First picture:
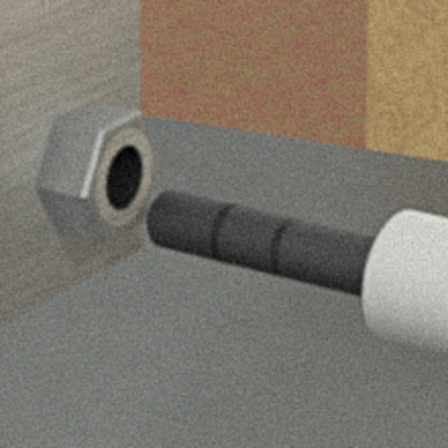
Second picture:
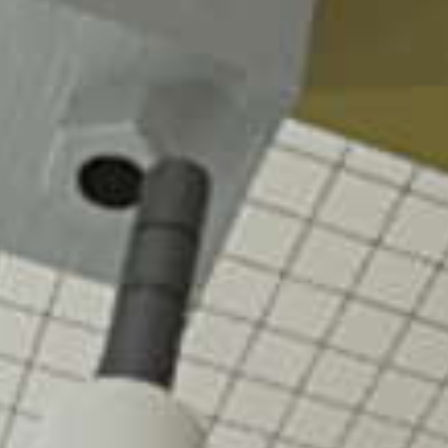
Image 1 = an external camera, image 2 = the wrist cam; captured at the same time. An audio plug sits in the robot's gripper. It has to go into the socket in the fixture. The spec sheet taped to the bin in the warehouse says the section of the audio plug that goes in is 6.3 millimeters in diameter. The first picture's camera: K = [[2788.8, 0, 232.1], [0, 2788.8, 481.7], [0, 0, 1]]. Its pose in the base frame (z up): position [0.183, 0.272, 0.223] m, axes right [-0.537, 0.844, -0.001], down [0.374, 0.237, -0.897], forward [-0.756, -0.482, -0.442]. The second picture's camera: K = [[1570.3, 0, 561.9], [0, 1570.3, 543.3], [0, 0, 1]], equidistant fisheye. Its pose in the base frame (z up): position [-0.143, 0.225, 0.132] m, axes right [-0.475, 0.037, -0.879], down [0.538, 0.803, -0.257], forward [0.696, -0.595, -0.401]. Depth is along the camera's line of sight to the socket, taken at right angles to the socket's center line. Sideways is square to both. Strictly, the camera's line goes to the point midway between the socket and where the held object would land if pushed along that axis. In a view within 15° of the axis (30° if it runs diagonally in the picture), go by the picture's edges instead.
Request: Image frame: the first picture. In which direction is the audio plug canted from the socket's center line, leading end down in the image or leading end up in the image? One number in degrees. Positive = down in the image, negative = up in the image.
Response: -1

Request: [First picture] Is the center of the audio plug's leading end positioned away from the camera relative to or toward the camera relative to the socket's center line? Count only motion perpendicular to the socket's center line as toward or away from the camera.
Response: Away

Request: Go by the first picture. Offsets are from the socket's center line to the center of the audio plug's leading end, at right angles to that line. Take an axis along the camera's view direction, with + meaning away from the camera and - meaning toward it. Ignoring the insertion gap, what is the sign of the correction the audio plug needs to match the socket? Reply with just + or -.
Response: -

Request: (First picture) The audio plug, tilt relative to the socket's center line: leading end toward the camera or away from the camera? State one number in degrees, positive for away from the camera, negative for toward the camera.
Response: 2

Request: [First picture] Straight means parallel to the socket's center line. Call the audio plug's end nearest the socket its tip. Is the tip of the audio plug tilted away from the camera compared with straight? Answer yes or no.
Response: yes

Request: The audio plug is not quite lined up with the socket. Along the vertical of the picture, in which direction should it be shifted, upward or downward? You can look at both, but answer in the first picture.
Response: Upward

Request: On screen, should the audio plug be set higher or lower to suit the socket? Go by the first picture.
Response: higher
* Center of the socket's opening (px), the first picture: [124, 177]
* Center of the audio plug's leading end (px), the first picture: [158, 216]
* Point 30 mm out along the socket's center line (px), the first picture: [371, 232]
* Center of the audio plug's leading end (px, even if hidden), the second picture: [179, 176]
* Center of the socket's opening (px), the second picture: [112, 182]
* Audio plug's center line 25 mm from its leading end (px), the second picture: [134, 384]
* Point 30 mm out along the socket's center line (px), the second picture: [55, 426]
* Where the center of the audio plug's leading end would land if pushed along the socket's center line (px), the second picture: [181, 167]
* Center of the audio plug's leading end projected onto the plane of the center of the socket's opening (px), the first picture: [147, 214]
